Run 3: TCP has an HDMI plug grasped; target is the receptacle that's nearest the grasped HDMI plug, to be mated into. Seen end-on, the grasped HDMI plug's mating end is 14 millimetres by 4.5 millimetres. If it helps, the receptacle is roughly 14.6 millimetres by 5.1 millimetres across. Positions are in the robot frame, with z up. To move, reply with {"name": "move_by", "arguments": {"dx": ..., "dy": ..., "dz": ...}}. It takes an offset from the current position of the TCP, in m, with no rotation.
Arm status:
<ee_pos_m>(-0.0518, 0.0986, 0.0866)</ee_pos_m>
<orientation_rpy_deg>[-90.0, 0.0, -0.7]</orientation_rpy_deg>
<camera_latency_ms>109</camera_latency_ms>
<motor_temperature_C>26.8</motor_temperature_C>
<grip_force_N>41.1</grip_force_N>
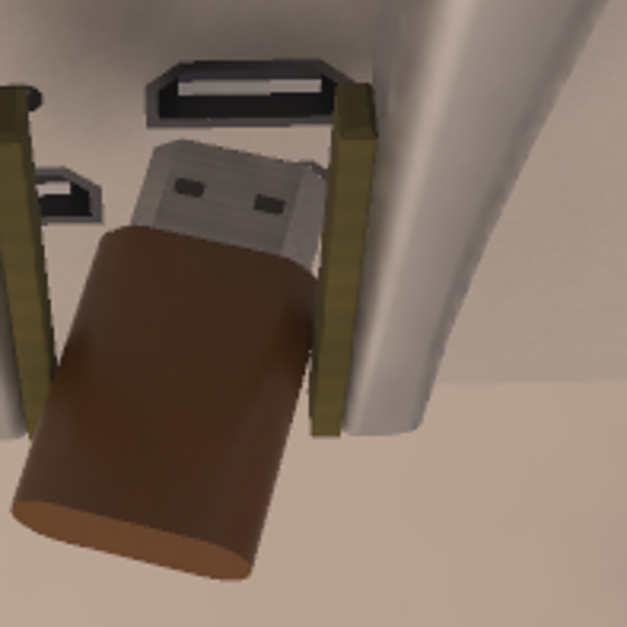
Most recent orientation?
[-90.0, 0.0, -0.7]
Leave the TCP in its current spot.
{"name": "move_by", "arguments": {"dx": 0.0000, "dy": 0.0000, "dz": 0.0000}}
